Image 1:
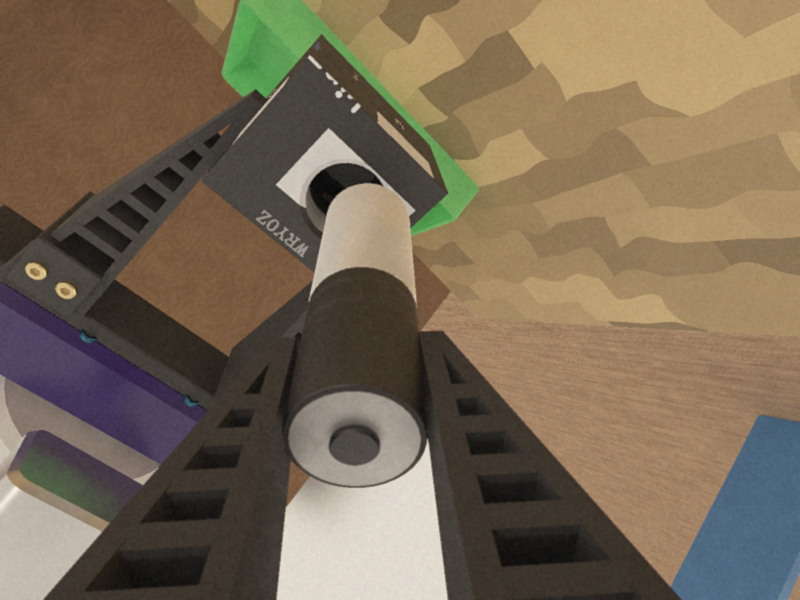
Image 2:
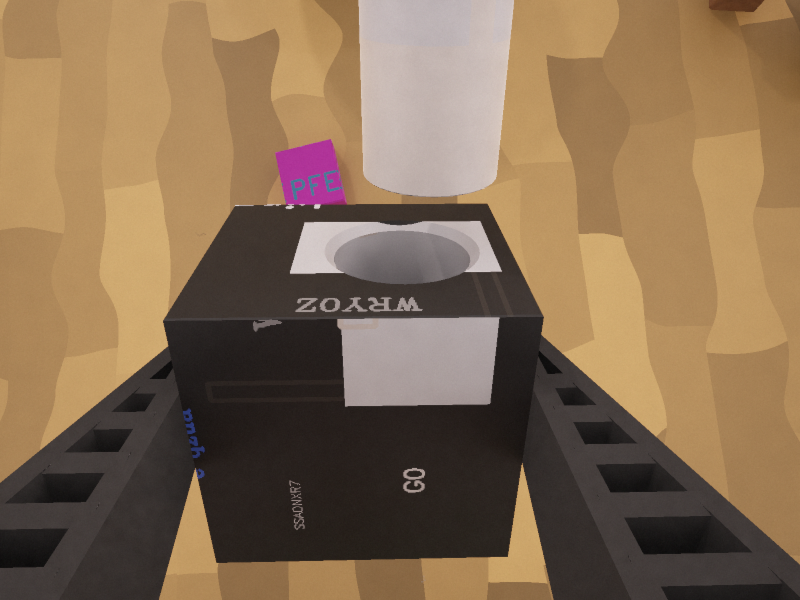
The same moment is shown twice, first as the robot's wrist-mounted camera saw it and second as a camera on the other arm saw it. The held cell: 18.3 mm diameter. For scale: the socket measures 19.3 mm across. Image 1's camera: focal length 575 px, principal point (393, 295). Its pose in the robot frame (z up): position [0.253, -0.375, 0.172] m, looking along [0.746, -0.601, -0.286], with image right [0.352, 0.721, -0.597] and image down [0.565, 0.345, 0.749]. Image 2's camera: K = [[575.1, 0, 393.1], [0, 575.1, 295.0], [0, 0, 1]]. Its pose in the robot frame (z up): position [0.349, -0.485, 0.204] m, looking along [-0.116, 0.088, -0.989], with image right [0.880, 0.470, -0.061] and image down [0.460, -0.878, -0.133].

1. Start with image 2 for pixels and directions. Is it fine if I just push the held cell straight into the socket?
No. Swing the held cell's tail end 3° to the far side, pivoting on its tip. Shift the held cell 3.6 mm left and 3.4 mm to the near side. Then push it straight in.
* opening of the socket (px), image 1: (346, 204)
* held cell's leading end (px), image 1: (368, 222)
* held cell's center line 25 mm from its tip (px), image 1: (364, 279)
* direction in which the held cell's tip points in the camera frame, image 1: [-0.01, -0.53, 0.85]
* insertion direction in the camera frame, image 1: [-0.05, -0.50, 0.86]
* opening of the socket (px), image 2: (402, 248)
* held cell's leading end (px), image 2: (429, 174)
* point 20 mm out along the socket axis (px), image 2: (403, 101)
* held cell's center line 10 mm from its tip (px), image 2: (432, 99)
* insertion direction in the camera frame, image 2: [0.00, 0.88, 0.48]
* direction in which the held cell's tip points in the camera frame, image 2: [0.00, 0.85, 0.53]
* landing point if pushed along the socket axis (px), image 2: (427, 239)
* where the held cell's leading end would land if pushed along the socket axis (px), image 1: (367, 206)
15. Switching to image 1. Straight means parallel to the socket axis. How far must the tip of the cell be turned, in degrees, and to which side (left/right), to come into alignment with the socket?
2 degrees, left
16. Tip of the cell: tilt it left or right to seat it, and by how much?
Left by 2°
